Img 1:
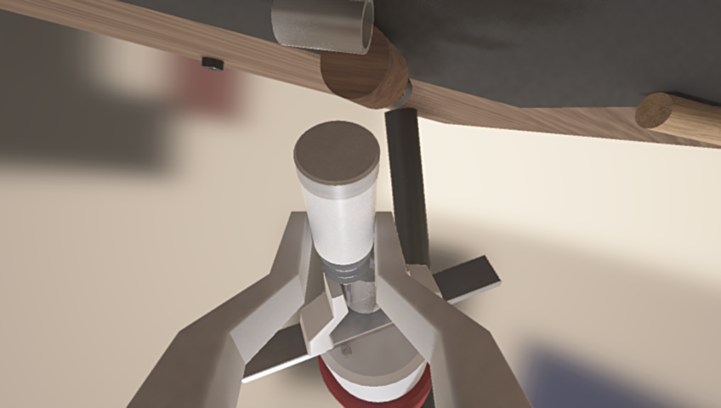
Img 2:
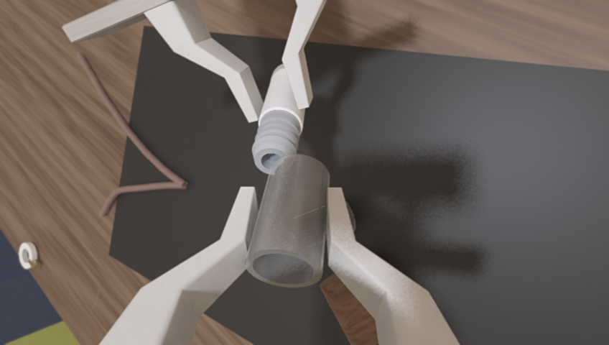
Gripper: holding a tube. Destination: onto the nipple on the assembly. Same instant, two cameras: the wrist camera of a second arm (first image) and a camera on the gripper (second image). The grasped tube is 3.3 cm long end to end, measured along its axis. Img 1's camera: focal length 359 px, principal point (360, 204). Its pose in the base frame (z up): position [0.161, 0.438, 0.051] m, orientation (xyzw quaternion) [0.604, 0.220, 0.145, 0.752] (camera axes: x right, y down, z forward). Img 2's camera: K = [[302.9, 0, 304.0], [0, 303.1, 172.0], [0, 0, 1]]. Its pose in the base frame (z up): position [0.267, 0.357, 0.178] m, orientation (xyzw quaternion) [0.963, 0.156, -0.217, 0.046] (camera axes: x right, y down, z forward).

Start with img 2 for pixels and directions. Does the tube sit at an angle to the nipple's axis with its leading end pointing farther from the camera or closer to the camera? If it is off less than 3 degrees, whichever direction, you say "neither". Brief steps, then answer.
Leading end at (299, 176)
30 mm back along its center line: (285, 258)
If it were straight, that would be at (289, 258)
The difference has a component of 1.0 px farther from the camera
At about 1.96 px/mm, that's 1.0 / 1.96 = 0.5 mm
Its tail end leans asin(0.5 / 30) = 1° that way, so its leading end points closer to the camera
Final answer: neither
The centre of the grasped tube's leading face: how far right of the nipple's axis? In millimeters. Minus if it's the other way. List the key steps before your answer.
Leading end at (299, 176), nipple at (272, 162)
Gap along the axis ≈ 3.0 mm
Pushed straight on, it lands at (300, 169)
Its miss has a component of 28.9 px right
Scale that way ≈ 3.0 px/mm
Offset = 28.9 / 3.0 = 9.6 mm
Final answer: 9.6
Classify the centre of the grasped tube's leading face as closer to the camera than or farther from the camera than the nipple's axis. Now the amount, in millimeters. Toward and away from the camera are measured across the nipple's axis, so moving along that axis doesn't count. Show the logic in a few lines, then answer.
Img 2: leading end at (299, 176), nipple at (272, 162)
Img 1: leading end at (369, 254), nipple at (346, 266)
Let g be the gap along the axis, d the offset away from img 2's camera, and s the offset to the right in img 2
s ≈ 9.7 mm
In img 2 it looks 2.5 mm out along the axis: 0.69 g + 0.72 d - 0.05 s = 2.5
In img 1 it looks -3.3 mm out along the axis: 0.41 g - 0.84 d - 0.36 s = -3.3
Solving: g = 3.0 mm, d = 1.2 mm
Final answer: 1.2 mm farther
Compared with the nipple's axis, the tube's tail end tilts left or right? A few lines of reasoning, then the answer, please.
Leading end at (299, 176)
30 mm back along its center line: (285, 258)
If it were straight, that would be at (289, 258)
The difference has a component of 4.3 px left
At about 3.84 px/mm, that's 4.3 / 3.84 = 1.1 mm
Its tail end leans asin(1.1 / 30) = 2° that way, so its leading end points right
Final answer: left
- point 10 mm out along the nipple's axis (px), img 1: (347, 278)
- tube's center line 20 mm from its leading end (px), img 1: (366, 277)
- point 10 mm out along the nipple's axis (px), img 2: (267, 184)
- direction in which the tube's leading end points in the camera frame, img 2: [0.11, -0.71, 0.70]
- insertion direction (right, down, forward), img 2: [0.07, -0.70, 0.71]
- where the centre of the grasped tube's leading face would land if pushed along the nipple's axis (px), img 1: (370, 250)
